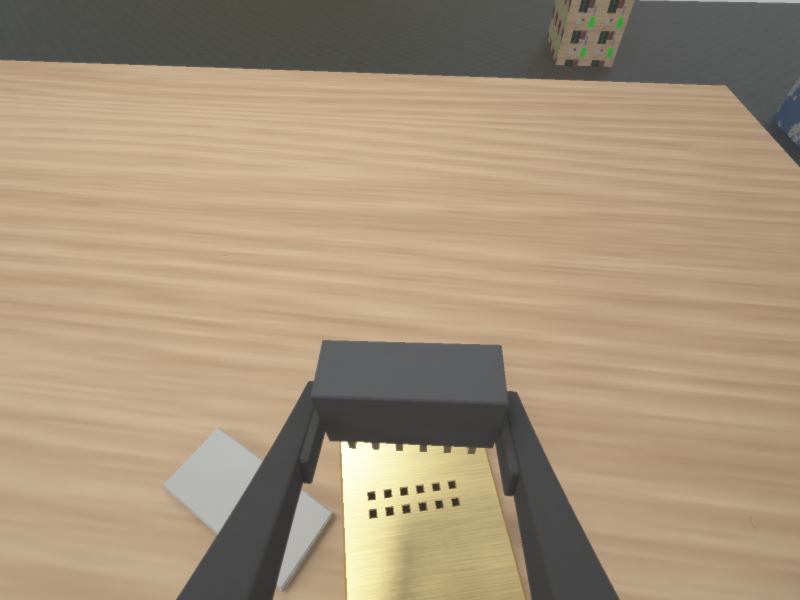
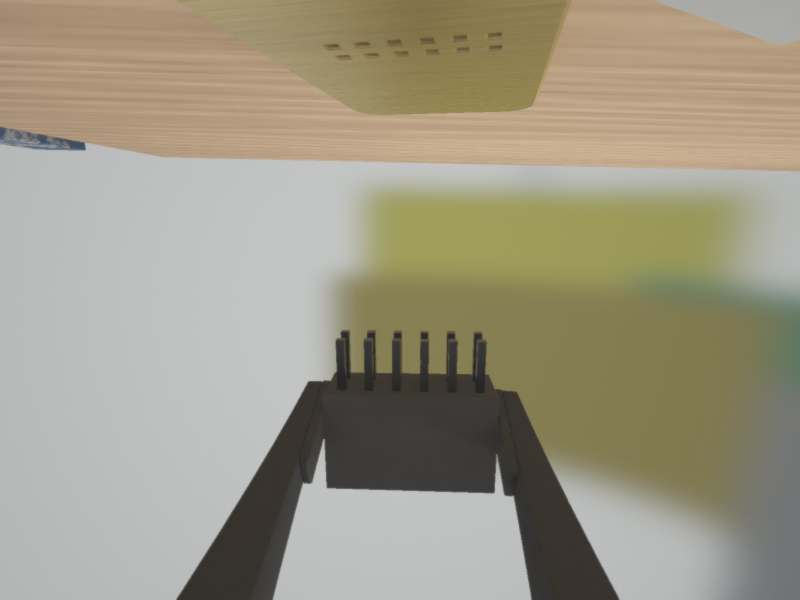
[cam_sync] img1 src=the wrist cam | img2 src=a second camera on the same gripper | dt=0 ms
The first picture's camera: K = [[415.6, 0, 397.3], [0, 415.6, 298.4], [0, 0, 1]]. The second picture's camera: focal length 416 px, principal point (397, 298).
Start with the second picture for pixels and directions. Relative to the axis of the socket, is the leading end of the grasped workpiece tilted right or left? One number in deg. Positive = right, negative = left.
-1
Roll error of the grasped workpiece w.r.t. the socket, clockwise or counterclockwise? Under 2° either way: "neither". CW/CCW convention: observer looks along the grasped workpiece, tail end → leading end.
clockwise
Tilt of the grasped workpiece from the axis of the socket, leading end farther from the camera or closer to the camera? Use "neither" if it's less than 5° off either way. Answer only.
neither
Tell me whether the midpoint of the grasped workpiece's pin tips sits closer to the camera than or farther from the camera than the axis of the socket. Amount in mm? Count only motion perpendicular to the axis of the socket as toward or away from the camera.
0 mm
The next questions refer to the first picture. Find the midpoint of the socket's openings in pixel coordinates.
(413, 498)
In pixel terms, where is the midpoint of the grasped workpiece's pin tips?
(411, 436)
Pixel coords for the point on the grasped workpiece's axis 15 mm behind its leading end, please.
(410, 406)
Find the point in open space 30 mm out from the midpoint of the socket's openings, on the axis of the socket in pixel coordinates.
(414, 464)
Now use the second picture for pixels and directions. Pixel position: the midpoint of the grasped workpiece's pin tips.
(410, 335)
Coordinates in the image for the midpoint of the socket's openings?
(413, 47)
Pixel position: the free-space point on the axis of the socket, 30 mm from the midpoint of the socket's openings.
(408, 237)
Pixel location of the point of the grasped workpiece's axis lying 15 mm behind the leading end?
(410, 410)
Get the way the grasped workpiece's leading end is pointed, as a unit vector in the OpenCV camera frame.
[0.00, -0.98, -0.21]
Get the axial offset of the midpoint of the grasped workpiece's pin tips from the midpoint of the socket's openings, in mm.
48
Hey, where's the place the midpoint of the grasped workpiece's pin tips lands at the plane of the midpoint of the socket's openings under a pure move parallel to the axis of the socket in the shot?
(418, 47)
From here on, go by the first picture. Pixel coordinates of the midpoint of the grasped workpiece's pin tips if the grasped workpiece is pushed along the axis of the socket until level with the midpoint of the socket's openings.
(410, 499)
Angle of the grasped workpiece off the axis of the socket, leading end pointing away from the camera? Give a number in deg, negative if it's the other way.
1
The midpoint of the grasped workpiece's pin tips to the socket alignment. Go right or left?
right
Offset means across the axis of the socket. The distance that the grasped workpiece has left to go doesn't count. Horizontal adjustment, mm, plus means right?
1 mm
